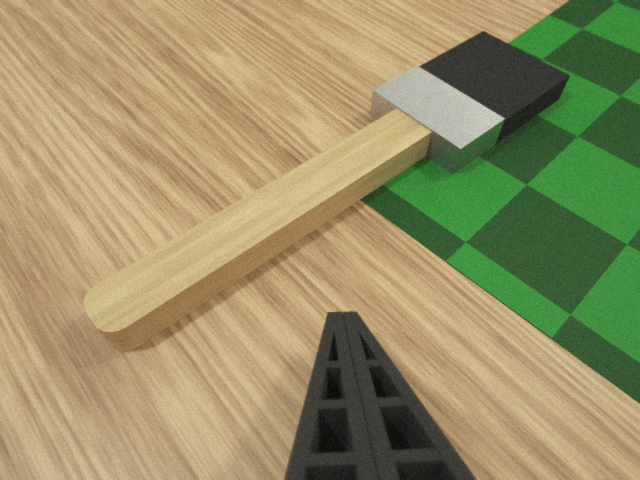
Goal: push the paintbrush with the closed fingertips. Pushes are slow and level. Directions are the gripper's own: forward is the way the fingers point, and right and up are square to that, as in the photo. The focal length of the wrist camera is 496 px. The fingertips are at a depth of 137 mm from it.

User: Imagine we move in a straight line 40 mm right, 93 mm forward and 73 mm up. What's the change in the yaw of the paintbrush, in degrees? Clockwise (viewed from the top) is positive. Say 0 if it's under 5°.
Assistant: 0
